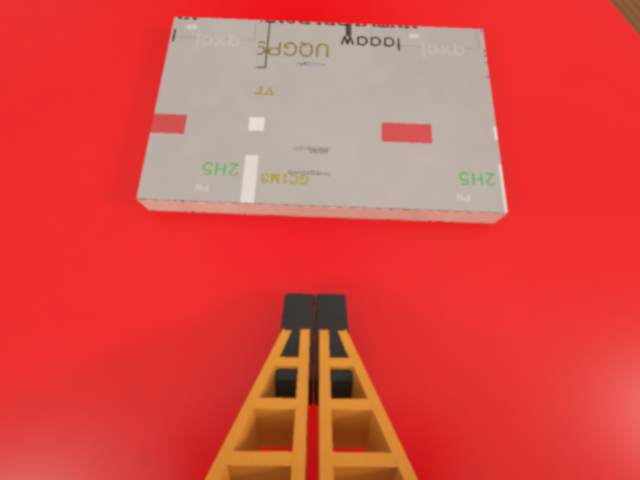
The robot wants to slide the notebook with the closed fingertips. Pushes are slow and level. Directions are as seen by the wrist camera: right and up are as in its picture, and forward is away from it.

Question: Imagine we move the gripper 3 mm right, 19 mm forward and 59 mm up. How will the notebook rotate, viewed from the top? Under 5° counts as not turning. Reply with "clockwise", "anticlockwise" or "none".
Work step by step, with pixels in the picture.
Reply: The push goes from [315, 306] to [324, 142].
In the picture, it goes mostly up.
The center of mass is at [325, 115].
The push's line passes through the center of mass.
Pushing up, through the center of mass, slides it with almost no turn.
Answer: none
